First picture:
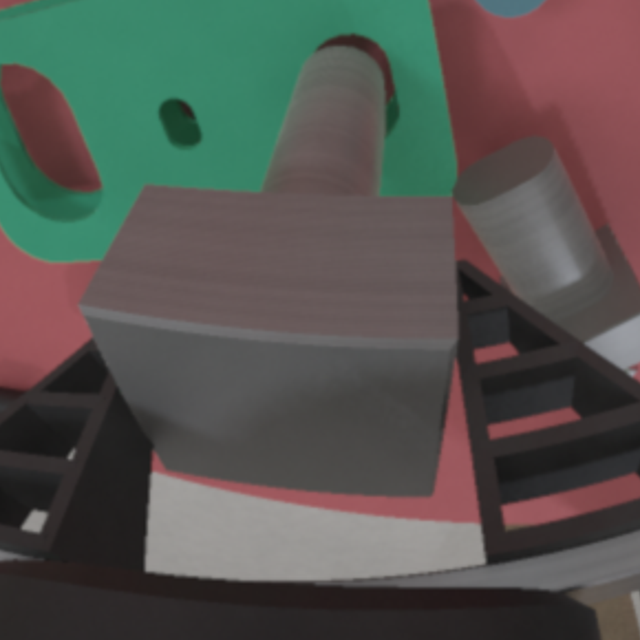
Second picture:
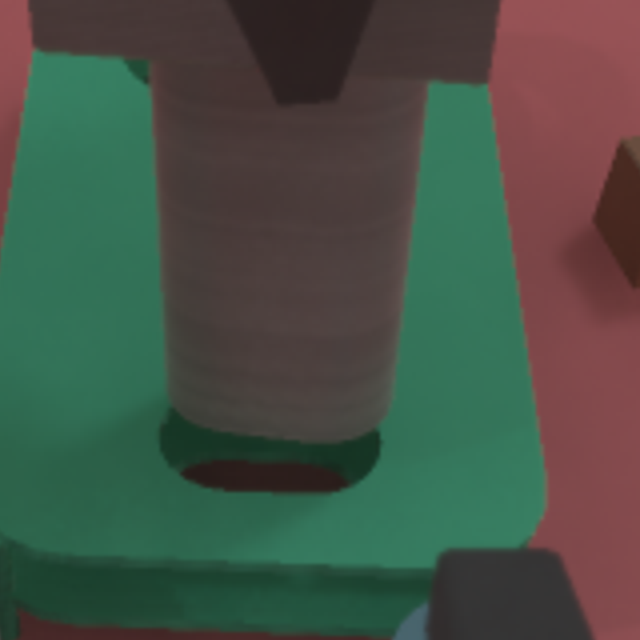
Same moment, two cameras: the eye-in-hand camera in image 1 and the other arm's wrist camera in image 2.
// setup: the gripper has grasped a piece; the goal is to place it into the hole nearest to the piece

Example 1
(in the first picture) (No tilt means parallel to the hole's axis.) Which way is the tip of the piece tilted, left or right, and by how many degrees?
Right, 5 degrees
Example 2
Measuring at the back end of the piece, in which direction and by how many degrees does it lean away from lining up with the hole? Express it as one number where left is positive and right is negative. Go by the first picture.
+5°
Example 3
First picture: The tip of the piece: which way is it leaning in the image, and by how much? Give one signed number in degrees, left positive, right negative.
-5°
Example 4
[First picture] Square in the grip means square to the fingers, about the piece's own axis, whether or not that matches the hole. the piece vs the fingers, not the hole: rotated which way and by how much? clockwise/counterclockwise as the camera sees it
clockwise, 10°
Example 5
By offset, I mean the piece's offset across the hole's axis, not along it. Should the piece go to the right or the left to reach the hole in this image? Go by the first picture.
The right
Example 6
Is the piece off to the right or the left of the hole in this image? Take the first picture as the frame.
The left
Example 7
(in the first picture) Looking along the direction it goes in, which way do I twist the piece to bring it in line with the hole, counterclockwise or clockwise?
Twist it 10° counterclockwise.
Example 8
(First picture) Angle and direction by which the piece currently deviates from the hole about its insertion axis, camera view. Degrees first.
10° clockwise
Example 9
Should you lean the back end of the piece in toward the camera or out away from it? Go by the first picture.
toward
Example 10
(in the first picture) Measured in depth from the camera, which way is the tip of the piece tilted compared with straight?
Toward the camera
